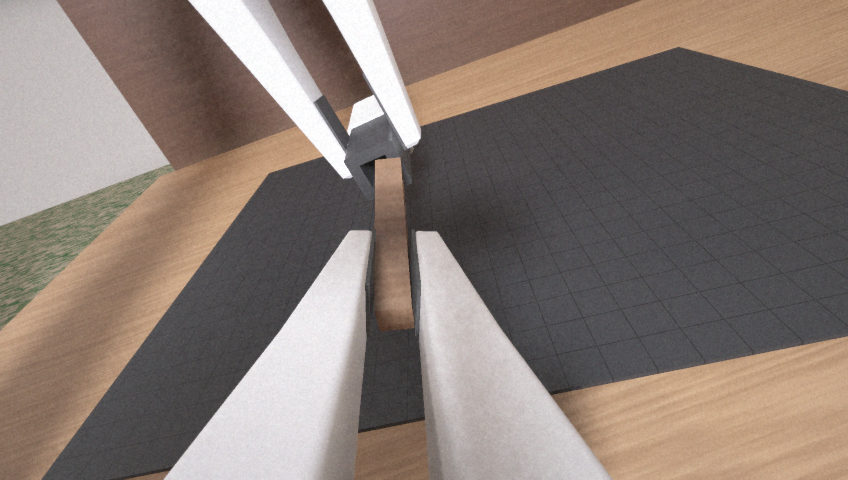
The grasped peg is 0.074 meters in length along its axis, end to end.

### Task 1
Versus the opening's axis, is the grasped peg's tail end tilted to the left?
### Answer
No
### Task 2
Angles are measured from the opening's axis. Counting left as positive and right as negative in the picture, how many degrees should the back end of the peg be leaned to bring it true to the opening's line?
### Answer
2°
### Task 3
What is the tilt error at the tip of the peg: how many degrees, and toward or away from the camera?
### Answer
7° toward the camera
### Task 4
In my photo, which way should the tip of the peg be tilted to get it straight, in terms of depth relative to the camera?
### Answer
Away from the camera
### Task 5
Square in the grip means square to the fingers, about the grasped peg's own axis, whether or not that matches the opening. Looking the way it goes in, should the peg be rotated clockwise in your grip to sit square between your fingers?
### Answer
Yes
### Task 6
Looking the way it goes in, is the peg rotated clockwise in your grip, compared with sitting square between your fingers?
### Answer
No
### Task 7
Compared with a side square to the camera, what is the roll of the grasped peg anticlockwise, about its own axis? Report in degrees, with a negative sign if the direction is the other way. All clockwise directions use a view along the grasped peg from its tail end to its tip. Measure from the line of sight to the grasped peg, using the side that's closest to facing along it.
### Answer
+6
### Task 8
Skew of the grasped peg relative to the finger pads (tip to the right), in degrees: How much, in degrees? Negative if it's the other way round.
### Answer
-2
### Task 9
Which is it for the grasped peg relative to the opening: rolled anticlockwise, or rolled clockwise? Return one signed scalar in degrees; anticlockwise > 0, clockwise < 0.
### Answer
-19
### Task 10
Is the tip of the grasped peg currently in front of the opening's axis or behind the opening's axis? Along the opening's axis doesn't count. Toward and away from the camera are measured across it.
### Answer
In front
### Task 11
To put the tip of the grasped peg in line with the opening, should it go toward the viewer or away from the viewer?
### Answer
Away
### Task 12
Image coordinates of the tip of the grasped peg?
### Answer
(389, 169)
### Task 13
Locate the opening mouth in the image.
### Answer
(378, 171)
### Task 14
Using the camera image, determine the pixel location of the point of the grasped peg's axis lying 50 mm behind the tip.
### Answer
(392, 257)
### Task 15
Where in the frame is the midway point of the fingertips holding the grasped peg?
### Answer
(393, 251)
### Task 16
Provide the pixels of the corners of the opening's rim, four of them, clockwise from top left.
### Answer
(359, 165), (385, 154), (397, 177), (372, 188)
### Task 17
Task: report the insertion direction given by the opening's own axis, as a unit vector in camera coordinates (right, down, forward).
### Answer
[-0.05, -0.61, 0.79]
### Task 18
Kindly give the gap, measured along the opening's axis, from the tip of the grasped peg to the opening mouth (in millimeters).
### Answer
1.4 mm
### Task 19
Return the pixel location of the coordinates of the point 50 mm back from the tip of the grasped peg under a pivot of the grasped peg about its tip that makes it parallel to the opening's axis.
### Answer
(387, 243)
